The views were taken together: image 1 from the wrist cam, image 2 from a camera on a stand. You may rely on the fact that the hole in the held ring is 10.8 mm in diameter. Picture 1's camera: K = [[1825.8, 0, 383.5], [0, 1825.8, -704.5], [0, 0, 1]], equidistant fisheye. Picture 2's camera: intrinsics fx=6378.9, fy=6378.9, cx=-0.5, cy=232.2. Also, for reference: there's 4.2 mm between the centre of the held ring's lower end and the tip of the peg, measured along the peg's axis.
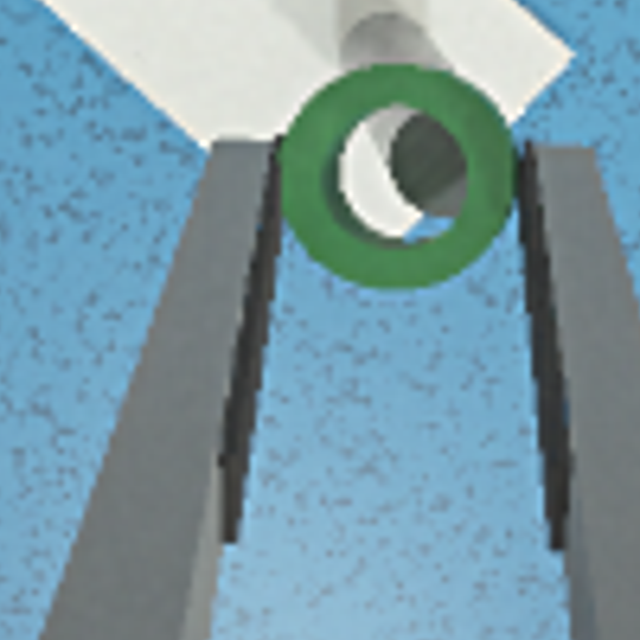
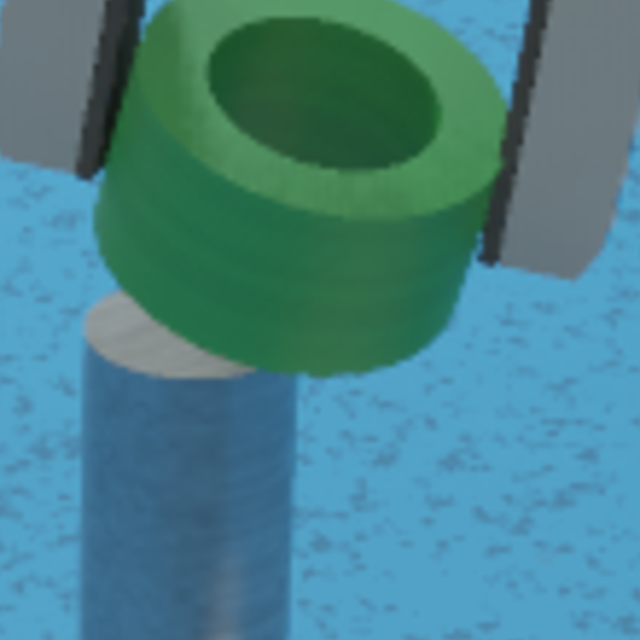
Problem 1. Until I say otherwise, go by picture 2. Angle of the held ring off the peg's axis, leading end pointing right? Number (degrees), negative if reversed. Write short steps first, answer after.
Leading end at (275, 254)
10 mm back along its center line: (326, 86)
If it were straight, that would be at (281, 56)
The difference has a component of 44.8 px right
At about 22.35 px/mm, that's 44.8 / 22.35 = 2.0 mm
Its tail end leans asin(2.0 / 10) = 12° that way, so its leading end points left
Final answer: -12
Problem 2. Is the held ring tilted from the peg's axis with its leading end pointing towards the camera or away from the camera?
Away
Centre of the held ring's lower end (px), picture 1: (410, 171)
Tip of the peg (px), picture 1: (450, 159)
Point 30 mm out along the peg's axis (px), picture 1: (515, 258)
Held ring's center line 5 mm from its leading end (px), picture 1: (402, 174)
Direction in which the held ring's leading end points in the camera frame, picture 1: [0.13, 0.42, 0.90]
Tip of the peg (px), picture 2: (191, 328)
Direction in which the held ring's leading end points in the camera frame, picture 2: [-0.20, 0.75, 0.63]
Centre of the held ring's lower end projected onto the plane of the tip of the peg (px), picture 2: (272, 337)
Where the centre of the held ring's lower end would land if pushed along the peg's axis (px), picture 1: (403, 160)
